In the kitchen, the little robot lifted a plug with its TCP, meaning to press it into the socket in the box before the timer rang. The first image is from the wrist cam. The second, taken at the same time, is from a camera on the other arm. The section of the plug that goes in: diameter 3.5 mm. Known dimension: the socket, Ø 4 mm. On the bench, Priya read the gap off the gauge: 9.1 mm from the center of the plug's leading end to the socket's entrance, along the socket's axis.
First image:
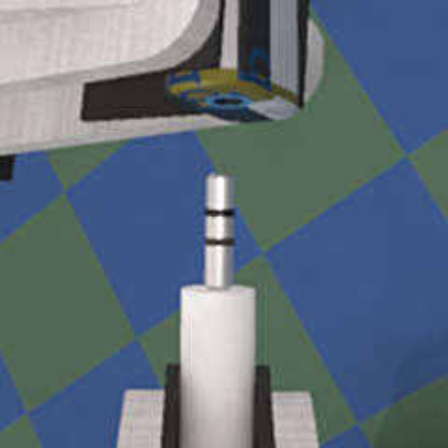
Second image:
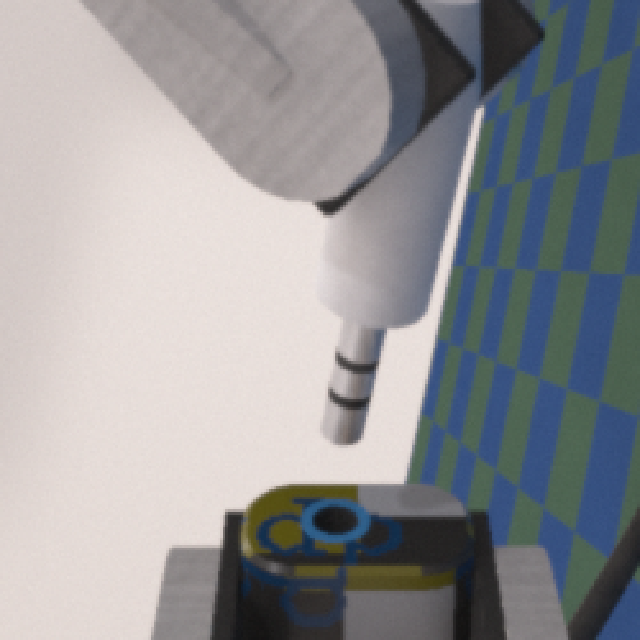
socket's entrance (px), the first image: [228, 101]
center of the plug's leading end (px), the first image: [220, 174]
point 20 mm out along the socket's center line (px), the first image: [226, 262]
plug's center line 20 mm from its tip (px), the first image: [217, 339]
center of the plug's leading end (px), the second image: [340, 436]
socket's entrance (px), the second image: [335, 520]
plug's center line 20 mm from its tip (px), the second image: [386, 228]
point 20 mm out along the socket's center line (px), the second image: [335, 308]
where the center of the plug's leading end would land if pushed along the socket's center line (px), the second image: [340, 530]
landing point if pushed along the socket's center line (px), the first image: [221, 103]
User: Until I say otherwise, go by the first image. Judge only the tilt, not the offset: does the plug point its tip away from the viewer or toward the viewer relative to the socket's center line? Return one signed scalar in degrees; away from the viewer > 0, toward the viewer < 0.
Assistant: -12
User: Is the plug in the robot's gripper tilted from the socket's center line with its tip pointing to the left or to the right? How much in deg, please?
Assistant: 0°
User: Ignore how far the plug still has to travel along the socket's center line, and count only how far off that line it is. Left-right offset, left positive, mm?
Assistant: 0.9 mm
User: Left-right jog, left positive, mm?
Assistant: -0.9 mm
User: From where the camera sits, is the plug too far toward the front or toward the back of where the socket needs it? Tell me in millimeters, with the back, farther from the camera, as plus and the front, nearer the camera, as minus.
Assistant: +1.0 mm
